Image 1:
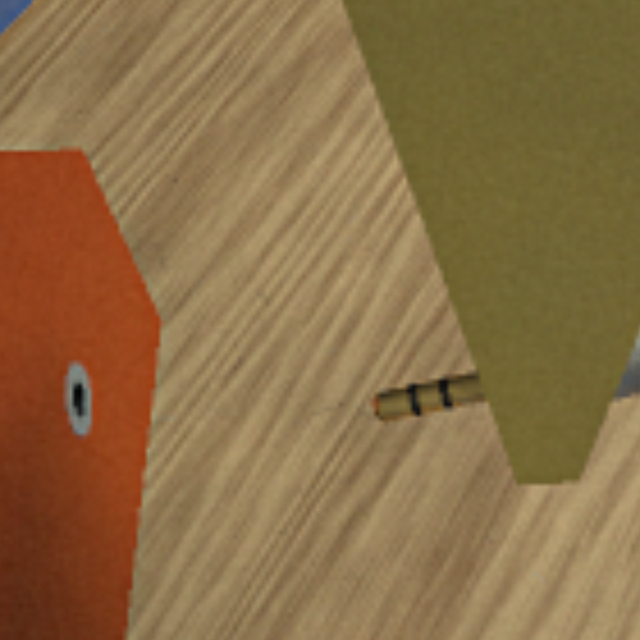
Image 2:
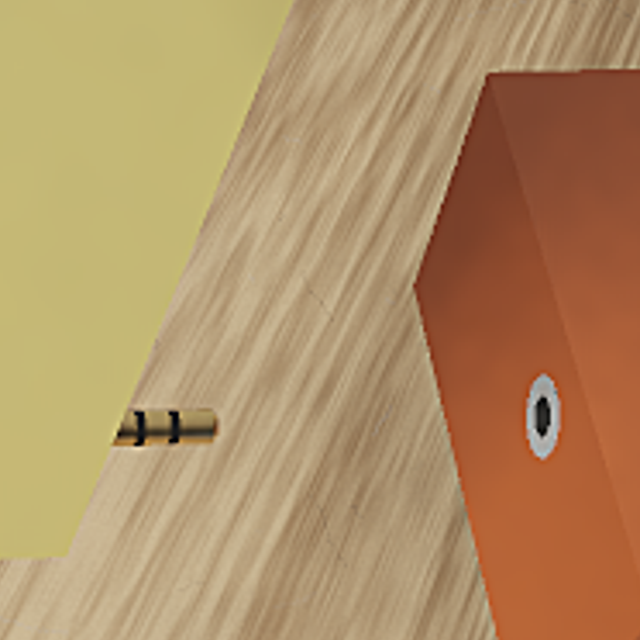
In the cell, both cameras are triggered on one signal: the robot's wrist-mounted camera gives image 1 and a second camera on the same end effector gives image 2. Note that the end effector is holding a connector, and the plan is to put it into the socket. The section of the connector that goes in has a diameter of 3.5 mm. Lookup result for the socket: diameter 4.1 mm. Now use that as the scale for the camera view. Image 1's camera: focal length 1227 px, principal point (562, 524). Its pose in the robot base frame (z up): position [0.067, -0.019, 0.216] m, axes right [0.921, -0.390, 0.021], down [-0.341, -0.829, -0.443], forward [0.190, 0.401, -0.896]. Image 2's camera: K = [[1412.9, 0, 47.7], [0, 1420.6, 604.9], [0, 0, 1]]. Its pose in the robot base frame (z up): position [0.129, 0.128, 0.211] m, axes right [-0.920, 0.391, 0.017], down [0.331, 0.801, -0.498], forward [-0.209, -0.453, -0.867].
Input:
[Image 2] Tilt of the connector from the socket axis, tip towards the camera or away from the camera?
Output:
Away
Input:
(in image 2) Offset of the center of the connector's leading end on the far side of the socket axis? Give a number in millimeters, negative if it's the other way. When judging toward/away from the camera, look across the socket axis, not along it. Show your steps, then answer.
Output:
Image 2: tip at (214, 426), socket at (542, 416)
Image 1: tip at (375, 408), socket at (78, 399)
Let g be the gap along the axis, d the offset away from image 2's camera, and s the offset downward in image 2
s ≈ -0.1 mm
In image 2 it looks 31.2 mm out along the axis: 0.93 g + 0.37 d = 31.2
In image 1 it looks 2.1 mm across the axis (down is positive): 0.94 d - 0.35 s = 2.1
Solving: g = 32.7 mm, d = 2.2 mm
Answer: 2.2
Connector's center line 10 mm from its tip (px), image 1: (462, 390)
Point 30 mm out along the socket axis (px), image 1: (350, 390)
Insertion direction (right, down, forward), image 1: [-1.00, 0.04, -0.04]
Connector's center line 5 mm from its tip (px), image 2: (167, 427)
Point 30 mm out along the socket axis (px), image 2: (245, 426)
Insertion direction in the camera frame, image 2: [1.00, -0.04, 0.04]
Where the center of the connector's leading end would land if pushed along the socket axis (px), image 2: (534, 416)
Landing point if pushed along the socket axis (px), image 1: (82, 417)
